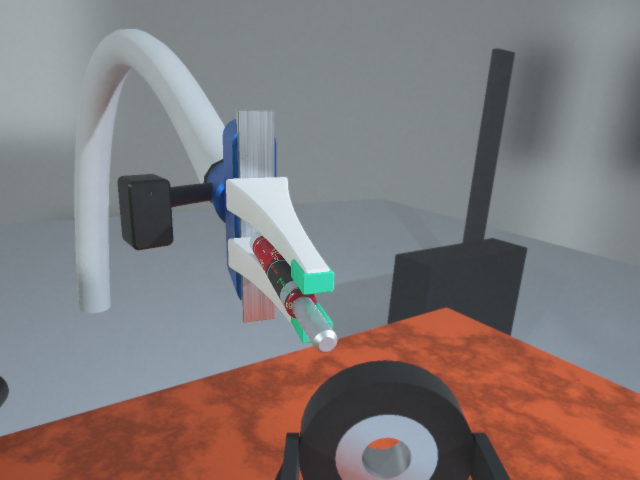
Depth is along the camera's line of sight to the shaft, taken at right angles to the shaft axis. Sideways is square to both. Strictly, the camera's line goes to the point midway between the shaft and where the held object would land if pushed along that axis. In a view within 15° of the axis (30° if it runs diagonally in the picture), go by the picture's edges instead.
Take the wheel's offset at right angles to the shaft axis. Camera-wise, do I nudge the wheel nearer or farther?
farther

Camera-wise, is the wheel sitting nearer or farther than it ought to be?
nearer

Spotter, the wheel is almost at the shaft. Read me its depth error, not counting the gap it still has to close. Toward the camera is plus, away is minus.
+4.1 mm

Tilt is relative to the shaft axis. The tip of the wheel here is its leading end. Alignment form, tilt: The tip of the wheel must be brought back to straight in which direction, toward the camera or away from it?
The tip must be brought back 10° toward the camera.

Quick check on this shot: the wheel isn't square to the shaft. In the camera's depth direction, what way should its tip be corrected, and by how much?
Toward the camera, 10°

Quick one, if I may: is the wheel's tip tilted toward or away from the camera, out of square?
Away

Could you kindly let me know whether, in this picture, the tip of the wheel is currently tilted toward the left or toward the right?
The tip is tilted toward the right.

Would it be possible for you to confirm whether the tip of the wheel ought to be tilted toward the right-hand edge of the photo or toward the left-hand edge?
It ought to be tilted toward the left-hand edge.

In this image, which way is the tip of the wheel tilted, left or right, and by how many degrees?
Right, 15 degrees
